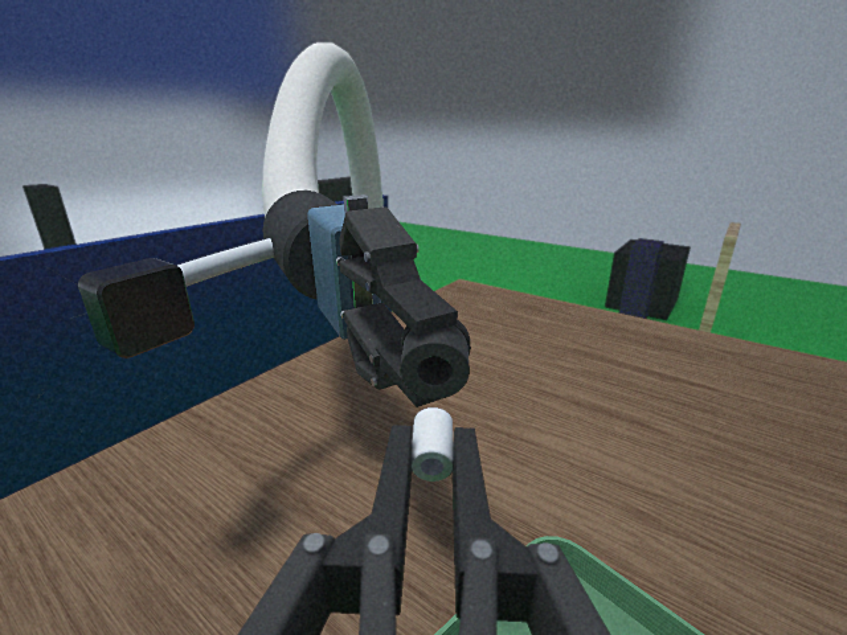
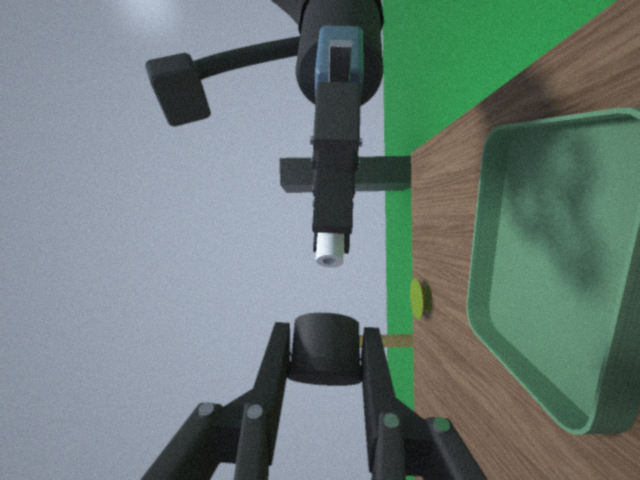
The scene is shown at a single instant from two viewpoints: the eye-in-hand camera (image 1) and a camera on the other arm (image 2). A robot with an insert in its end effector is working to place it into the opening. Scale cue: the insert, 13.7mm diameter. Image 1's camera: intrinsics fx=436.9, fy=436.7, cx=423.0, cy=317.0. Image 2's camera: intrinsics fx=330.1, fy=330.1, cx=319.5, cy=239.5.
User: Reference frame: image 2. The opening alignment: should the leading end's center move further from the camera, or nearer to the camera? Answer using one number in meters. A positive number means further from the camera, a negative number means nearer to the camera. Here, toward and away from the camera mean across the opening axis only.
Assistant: 0.0000
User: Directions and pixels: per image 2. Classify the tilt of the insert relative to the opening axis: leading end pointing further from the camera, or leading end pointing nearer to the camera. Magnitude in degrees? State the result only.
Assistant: 0.0 degrees
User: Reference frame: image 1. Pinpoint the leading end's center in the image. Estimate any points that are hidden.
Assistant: [433, 422]
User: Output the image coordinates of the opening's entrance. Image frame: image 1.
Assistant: [434, 372]
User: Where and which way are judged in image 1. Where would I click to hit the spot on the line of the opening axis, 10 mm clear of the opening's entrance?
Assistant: [434, 386]
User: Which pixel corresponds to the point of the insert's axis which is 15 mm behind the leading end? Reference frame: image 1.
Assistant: [432, 454]
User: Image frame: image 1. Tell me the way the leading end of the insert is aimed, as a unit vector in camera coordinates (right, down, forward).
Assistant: [0.04, -0.47, 0.88]
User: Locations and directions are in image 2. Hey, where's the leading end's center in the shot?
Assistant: [329, 261]
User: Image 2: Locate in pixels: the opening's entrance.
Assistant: [326, 323]
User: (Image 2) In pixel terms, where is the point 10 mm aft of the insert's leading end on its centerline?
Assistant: [330, 244]
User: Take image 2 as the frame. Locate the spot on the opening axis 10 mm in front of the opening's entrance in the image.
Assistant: [327, 301]
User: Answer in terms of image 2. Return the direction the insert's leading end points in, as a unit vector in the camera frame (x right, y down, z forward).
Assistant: [-0.06, 0.85, -0.52]
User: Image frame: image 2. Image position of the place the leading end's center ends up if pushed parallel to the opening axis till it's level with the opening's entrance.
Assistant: [326, 323]
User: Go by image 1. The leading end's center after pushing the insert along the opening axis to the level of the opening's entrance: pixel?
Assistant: [434, 372]
